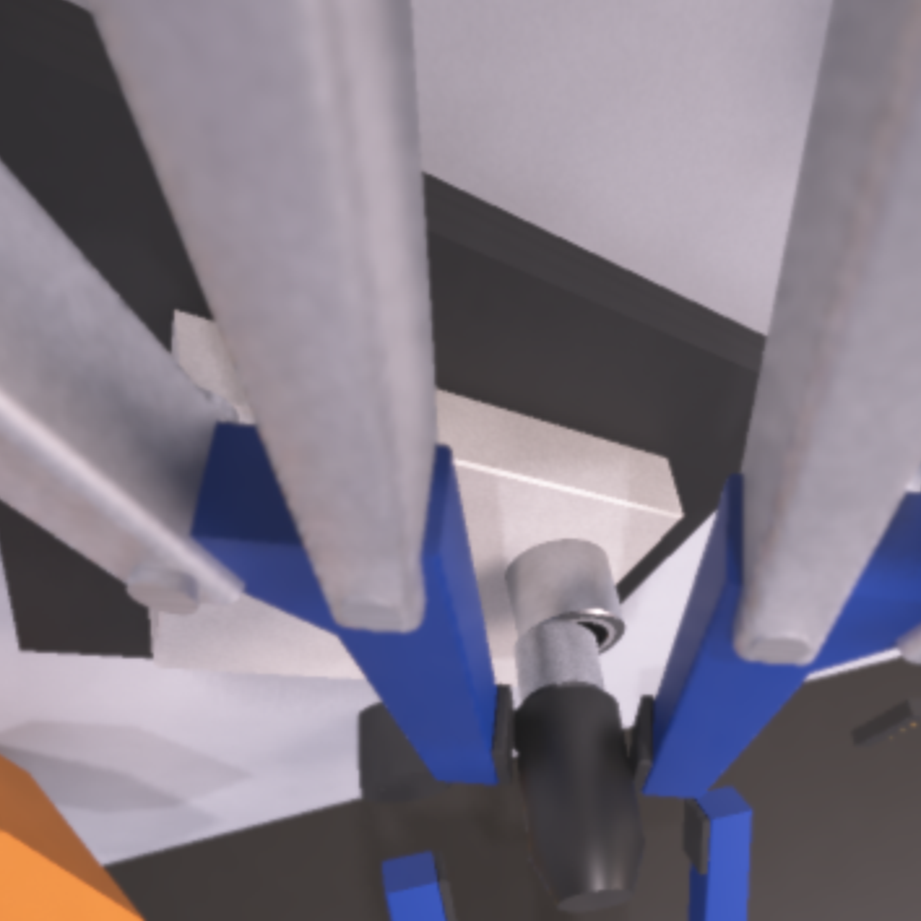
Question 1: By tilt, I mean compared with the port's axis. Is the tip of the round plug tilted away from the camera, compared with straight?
Yes

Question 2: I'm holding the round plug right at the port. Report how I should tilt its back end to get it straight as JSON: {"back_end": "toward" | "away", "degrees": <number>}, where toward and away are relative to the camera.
{"back_end": "away", "degrees": 7}

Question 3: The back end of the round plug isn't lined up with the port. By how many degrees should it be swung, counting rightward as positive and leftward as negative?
+3°

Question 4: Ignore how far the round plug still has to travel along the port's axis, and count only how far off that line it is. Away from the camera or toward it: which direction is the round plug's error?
Toward the camera.

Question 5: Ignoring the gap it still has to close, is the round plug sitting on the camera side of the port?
Yes

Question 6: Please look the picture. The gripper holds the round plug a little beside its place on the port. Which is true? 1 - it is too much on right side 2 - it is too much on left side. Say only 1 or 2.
2

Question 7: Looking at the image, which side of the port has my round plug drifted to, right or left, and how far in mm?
Left, 3 mm
